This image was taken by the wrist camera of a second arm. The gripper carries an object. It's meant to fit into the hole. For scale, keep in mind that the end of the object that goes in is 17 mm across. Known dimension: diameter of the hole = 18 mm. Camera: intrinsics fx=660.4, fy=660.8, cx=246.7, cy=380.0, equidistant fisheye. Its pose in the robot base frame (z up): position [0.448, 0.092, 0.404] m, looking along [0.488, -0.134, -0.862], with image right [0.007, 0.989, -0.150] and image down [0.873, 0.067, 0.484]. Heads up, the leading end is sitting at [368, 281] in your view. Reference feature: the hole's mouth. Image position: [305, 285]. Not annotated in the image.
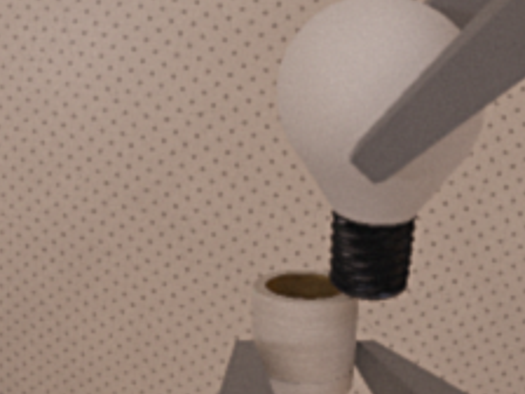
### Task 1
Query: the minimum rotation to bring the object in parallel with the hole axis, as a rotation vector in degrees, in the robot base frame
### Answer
[0, -11, 0]
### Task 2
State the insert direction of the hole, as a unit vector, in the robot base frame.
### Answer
[1.00, 0.00, 0.03]
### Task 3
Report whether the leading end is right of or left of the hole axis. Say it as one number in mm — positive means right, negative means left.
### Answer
13.3
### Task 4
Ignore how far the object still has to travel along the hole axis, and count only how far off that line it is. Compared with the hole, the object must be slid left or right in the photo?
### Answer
Left
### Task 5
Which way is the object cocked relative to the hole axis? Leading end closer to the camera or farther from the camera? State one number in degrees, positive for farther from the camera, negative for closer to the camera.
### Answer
11
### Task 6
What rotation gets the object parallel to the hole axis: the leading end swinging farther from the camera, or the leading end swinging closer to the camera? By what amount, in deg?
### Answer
Closer, 11°
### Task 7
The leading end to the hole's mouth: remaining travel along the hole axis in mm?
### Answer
4.6 mm
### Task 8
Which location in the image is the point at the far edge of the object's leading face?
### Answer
[368, 263]
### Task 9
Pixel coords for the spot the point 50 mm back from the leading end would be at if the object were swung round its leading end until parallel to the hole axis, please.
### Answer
[380, 33]
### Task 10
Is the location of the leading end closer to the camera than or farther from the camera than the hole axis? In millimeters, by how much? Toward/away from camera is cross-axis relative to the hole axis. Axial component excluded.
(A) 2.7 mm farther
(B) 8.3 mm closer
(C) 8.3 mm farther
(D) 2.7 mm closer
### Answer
B
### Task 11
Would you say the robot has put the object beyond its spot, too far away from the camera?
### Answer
No
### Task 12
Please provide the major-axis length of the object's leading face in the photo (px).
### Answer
74 px
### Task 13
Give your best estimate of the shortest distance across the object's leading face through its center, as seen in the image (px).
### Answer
37 px
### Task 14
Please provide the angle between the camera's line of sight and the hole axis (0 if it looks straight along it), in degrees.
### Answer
71°
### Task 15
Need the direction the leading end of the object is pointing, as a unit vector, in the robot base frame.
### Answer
[0.99, -0.01, -0.17]
